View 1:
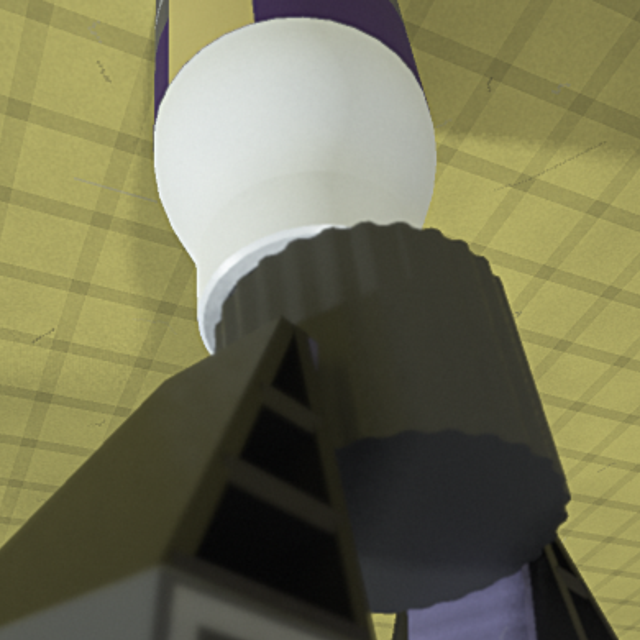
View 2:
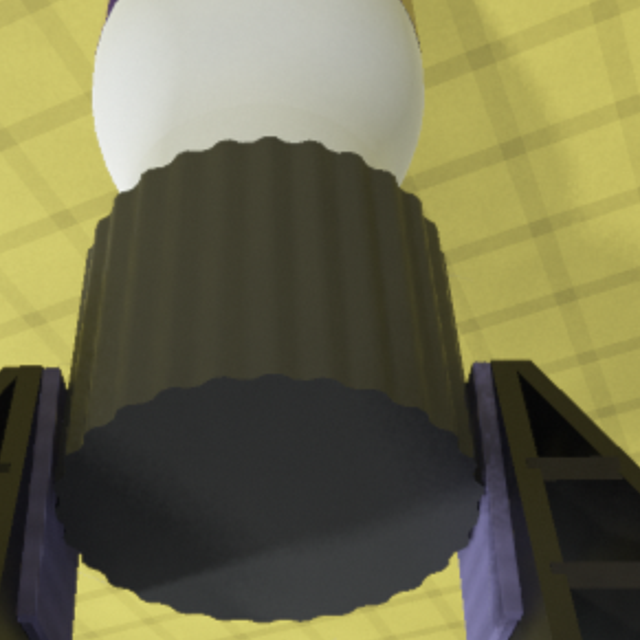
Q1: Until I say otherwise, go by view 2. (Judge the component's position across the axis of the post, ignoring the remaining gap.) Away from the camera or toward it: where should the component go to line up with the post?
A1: Away from it
